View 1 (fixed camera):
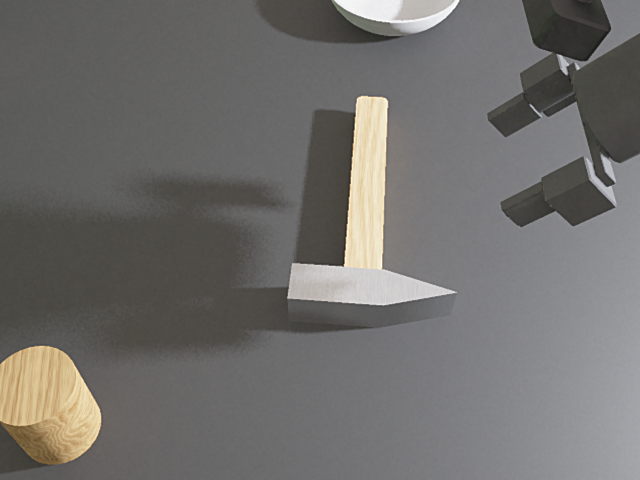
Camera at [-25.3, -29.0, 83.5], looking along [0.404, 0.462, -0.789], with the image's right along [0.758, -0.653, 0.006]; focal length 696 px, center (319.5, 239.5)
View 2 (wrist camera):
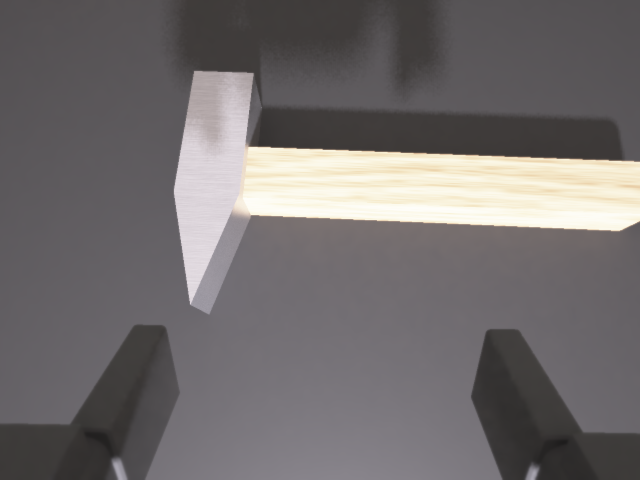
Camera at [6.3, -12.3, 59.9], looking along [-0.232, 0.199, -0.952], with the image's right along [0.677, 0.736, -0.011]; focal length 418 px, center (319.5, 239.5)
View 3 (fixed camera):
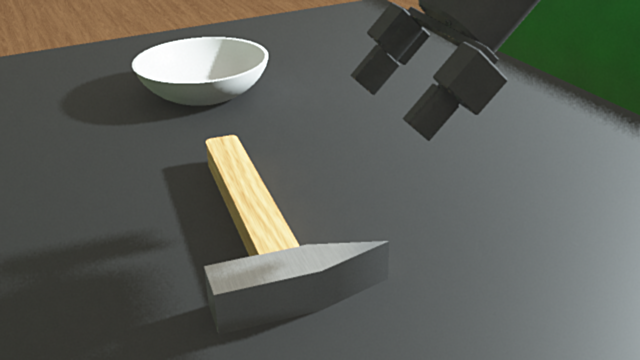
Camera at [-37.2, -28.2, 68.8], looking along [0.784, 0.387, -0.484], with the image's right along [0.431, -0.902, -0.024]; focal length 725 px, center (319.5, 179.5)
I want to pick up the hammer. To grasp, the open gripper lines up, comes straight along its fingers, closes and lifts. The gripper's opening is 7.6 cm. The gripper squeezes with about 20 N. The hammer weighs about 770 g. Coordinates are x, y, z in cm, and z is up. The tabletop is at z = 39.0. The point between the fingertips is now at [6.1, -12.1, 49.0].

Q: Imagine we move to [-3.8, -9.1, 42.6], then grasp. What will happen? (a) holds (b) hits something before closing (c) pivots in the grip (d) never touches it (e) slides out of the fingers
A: a

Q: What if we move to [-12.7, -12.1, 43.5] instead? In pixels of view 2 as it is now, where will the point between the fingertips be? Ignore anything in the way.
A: [57, 64]

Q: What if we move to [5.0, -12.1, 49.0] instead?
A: [297, 331]

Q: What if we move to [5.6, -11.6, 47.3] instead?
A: [326, 339]

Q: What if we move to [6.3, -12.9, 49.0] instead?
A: [307, 395]
